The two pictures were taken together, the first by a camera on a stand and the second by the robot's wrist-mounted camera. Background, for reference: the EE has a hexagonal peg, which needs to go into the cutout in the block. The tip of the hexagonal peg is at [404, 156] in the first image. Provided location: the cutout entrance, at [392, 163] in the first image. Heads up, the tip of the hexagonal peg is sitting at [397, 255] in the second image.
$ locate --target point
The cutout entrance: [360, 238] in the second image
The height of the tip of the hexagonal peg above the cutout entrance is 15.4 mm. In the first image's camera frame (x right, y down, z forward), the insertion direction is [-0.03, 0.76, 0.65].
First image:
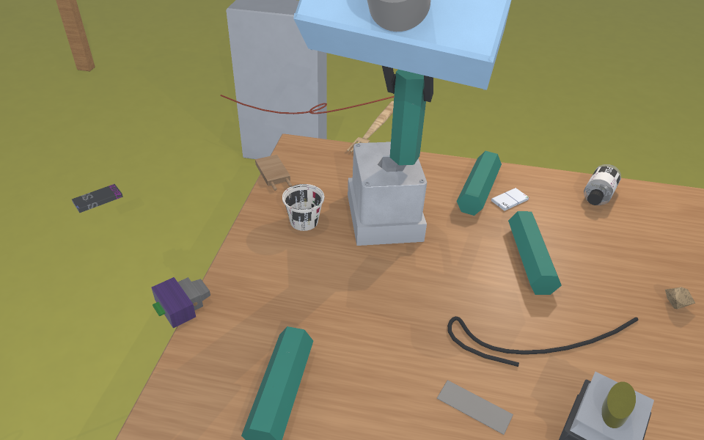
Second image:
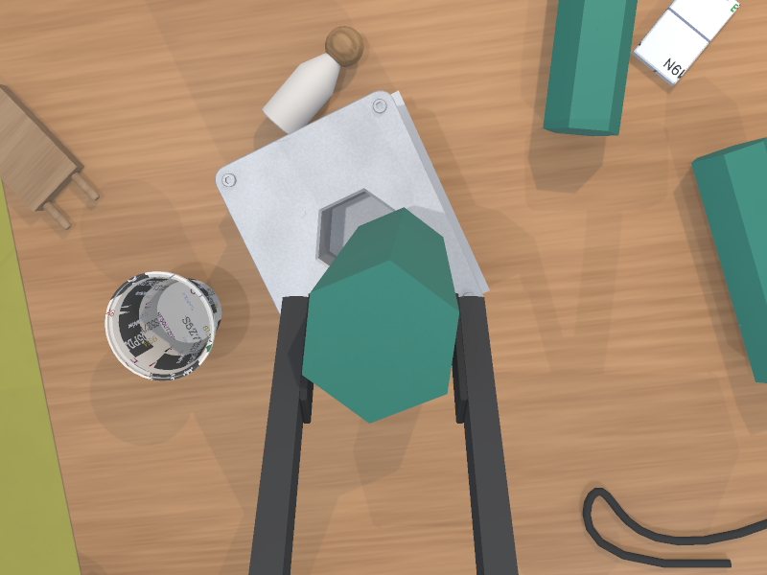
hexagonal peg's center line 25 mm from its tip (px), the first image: [406, 138]
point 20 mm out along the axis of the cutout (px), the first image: [393, 148]
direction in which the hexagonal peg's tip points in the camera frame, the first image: [-0.01, 0.72, 0.70]
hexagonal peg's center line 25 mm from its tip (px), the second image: [395, 269]
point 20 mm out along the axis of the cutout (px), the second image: [354, 242]
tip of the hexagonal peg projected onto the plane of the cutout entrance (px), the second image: [399, 251]
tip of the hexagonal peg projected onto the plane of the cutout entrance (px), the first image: [403, 168]

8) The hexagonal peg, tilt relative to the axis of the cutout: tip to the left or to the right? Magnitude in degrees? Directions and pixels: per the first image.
0.6 degrees right

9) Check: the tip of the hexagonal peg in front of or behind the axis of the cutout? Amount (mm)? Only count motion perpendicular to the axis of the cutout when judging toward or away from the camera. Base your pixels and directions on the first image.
7.5 mm in front

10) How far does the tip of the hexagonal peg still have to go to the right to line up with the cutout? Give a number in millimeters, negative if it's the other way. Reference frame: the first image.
-13.1

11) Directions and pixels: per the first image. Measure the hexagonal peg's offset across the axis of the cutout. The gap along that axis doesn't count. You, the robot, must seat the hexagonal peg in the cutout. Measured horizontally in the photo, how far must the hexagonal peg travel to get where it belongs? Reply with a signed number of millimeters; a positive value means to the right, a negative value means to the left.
-13.1 mm

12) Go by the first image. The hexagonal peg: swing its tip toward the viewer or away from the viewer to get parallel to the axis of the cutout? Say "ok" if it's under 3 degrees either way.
toward

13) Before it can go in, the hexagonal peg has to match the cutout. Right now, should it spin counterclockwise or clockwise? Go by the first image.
counterclockwise

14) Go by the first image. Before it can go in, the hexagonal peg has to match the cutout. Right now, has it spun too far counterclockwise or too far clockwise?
clockwise

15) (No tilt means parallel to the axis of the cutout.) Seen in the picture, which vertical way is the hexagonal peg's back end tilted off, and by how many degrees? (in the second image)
Down, 4.0°

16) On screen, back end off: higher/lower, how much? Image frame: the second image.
Lower, 4.0°
